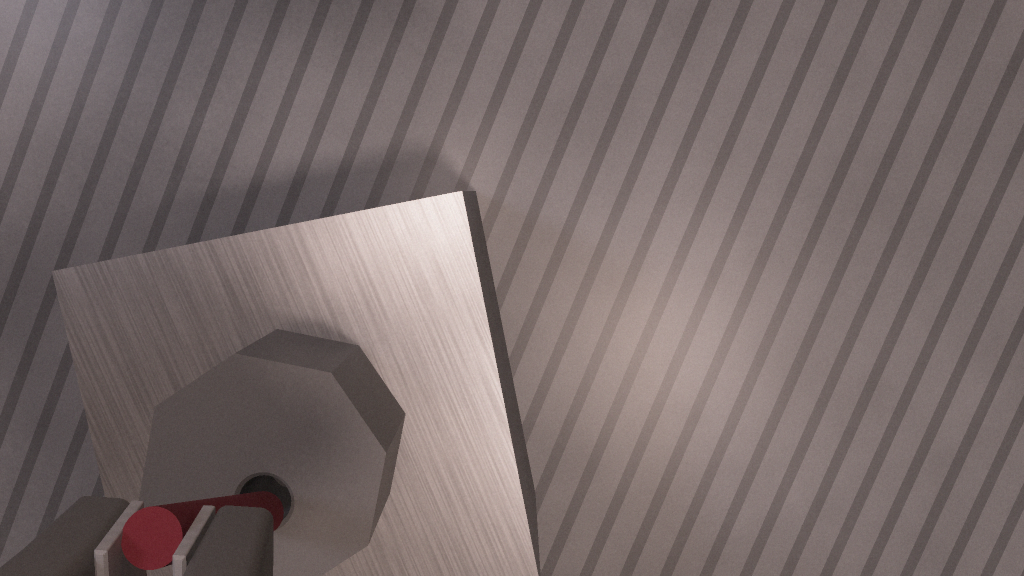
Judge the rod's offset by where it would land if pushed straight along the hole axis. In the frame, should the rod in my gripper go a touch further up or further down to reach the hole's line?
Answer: up
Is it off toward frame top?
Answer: No
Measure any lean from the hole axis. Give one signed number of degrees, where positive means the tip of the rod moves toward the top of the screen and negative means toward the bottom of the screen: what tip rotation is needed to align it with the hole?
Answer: 15.7
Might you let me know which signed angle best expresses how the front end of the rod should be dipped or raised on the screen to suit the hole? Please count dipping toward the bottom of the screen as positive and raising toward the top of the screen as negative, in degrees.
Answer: -15.7°
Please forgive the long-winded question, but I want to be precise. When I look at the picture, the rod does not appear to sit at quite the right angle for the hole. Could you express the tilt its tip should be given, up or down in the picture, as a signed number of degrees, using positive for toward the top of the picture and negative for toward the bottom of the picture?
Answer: +15.7°
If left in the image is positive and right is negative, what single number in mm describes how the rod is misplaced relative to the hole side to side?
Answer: -1 mm
